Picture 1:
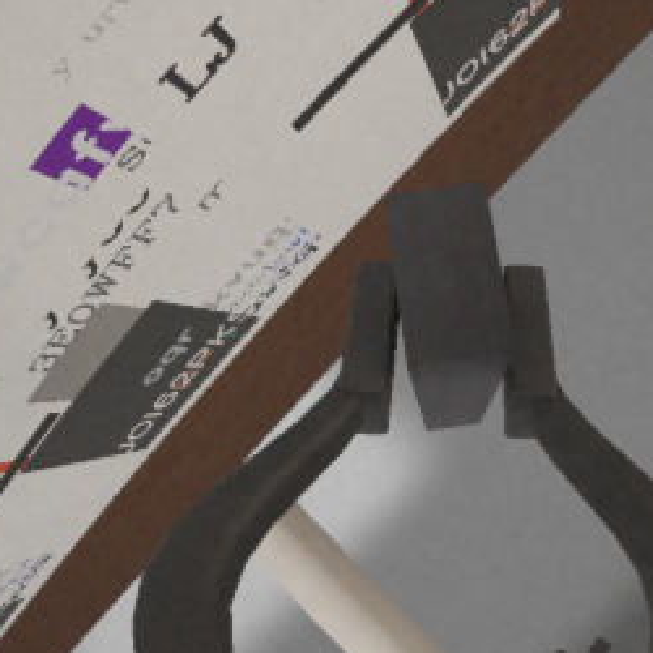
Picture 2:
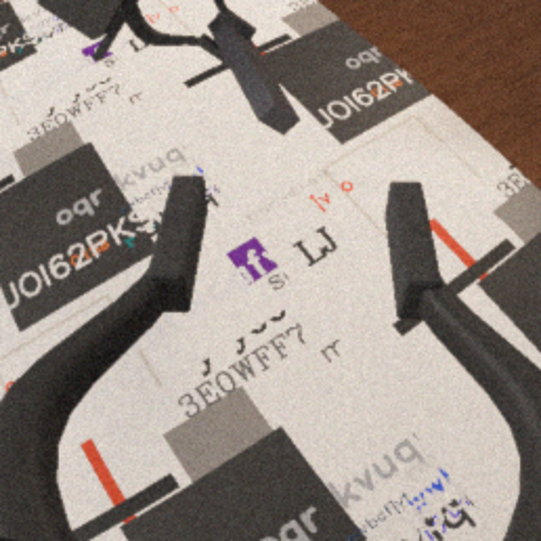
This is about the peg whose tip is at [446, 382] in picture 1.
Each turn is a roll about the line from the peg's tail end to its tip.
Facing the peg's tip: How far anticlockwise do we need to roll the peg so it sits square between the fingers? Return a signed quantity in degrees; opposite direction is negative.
10.2
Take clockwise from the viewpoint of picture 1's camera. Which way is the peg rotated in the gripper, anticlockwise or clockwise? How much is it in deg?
10.2° anticlockwise
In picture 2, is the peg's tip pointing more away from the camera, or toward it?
Toward
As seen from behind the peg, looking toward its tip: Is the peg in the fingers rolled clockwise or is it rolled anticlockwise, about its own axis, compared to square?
Anticlockwise
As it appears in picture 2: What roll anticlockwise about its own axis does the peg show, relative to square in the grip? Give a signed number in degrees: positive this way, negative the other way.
-10.2
